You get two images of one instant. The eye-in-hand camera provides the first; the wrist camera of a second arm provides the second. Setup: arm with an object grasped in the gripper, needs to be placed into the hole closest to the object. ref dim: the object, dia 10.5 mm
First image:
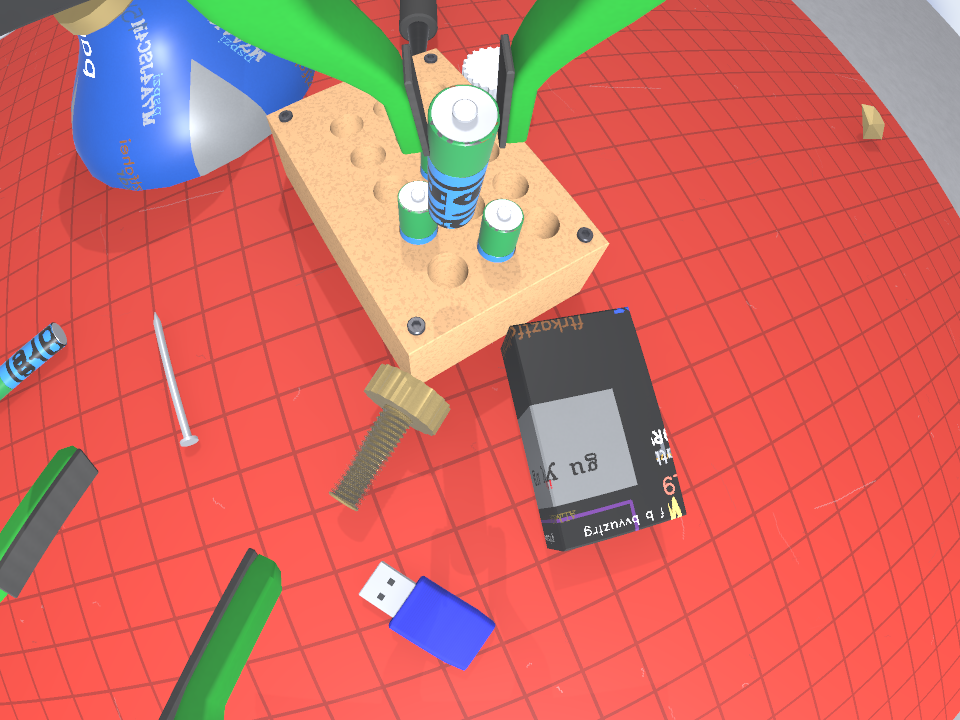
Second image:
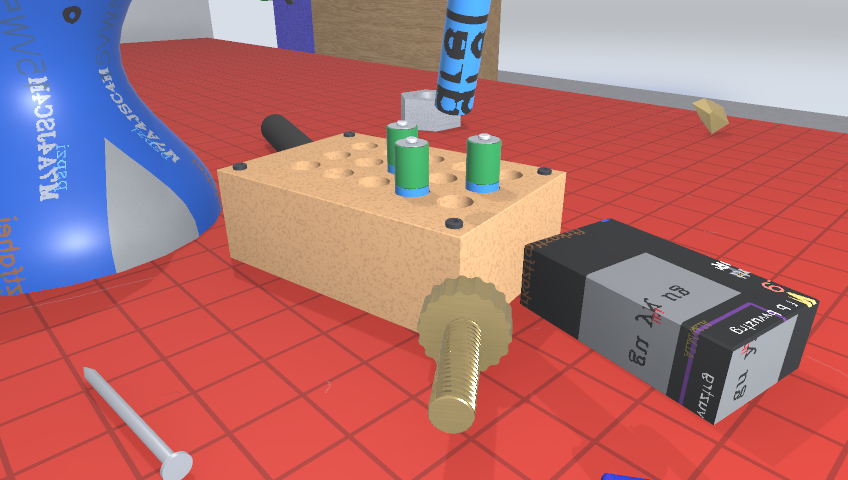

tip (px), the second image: (453, 107)
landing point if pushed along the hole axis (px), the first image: (446, 264)
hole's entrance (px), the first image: (447, 270)
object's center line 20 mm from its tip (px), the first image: (455, 173)
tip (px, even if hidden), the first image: (451, 207)
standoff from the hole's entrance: 27.1 mm
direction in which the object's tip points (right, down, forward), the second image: [-0.10, 0.77, 0.64]
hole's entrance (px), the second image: (454, 201)
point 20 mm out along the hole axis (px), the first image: (451, 230)
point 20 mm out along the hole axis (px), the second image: (456, 134)
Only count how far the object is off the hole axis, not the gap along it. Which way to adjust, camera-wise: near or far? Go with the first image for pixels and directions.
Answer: Near.
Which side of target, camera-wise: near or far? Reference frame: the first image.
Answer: Far.
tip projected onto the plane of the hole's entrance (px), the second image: (451, 199)
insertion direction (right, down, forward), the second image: [0.00, 0.91, 0.41]
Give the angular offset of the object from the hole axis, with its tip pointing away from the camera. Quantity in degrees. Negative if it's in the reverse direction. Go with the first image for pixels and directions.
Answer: 17
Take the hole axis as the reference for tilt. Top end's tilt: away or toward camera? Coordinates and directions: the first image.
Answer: toward
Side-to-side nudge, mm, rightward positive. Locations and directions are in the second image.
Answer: 1.0 mm
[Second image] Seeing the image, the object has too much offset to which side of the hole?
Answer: The left
